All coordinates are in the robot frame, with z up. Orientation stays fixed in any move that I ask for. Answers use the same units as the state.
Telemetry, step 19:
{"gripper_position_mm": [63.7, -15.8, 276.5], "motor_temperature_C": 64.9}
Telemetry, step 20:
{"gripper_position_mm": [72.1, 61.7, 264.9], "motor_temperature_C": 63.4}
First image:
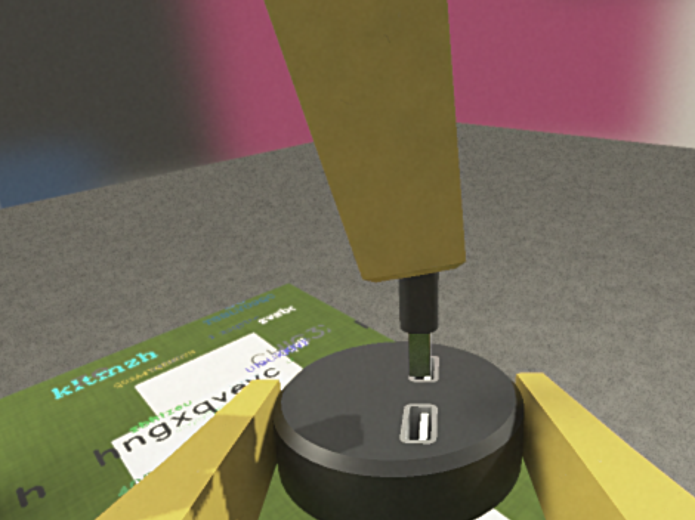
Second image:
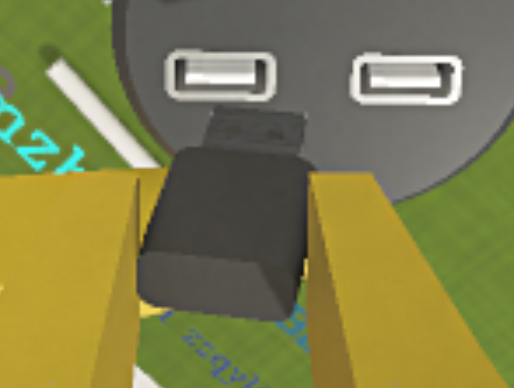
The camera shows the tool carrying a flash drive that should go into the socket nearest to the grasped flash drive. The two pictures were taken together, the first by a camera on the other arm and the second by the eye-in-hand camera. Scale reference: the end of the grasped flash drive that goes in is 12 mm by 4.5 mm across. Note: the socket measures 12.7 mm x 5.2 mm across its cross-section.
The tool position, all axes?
[72.1, 61.7, 264.9]
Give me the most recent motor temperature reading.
63.4 C
